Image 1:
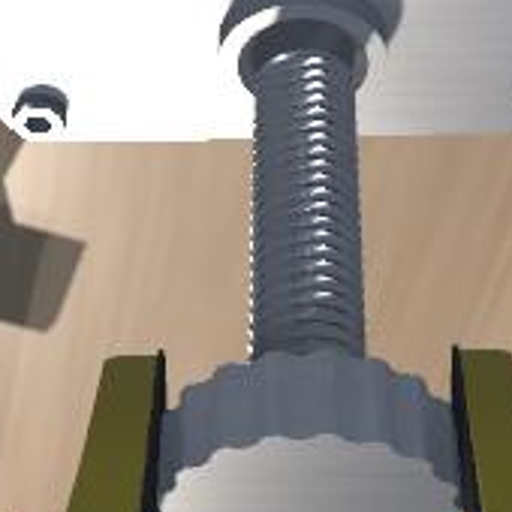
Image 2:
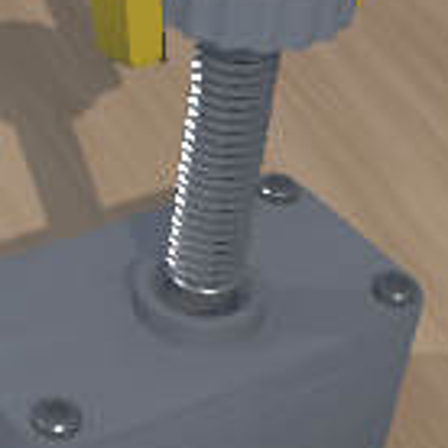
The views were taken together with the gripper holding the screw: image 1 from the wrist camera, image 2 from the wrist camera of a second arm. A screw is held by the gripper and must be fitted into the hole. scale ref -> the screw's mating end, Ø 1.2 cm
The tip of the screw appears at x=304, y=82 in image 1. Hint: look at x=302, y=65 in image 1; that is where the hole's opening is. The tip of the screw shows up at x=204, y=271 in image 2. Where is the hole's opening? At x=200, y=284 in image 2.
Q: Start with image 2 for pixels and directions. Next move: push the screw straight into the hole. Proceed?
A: Yes. It's lined up and straight, so slide it straight in.
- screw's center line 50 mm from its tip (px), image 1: x=308, y=465
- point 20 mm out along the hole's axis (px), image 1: x=305, y=197
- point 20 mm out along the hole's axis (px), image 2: x=217, y=177
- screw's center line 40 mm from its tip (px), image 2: x=239, y=43
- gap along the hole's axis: 2.6 mm
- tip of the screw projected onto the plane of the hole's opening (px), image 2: x=202, y=285
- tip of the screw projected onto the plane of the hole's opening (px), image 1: x=304, y=66
